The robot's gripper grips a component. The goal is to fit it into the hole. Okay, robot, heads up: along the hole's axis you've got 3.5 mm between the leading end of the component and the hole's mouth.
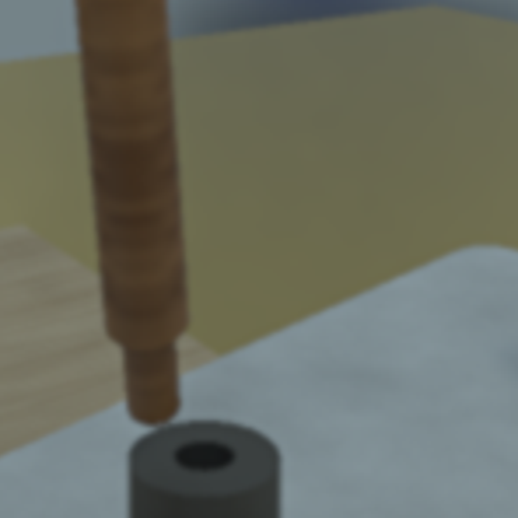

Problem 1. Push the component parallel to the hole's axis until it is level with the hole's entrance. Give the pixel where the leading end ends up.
[154, 456]
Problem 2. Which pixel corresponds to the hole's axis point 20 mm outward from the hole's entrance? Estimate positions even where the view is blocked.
[204, 173]
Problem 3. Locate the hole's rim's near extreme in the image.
[204, 471]
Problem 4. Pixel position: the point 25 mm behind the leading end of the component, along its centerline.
[128, 86]
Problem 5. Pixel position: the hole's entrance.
[204, 455]
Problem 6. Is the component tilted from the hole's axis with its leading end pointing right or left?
right
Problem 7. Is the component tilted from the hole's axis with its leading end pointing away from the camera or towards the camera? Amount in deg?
away, 15.5°
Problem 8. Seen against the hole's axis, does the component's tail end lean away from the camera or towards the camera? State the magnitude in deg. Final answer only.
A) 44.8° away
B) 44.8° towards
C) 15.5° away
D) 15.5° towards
D
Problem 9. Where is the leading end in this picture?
[154, 407]
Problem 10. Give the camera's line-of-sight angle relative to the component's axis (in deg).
50.2°
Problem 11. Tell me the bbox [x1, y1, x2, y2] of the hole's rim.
[174, 441, 234, 470]
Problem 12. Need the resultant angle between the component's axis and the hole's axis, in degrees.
15.9°
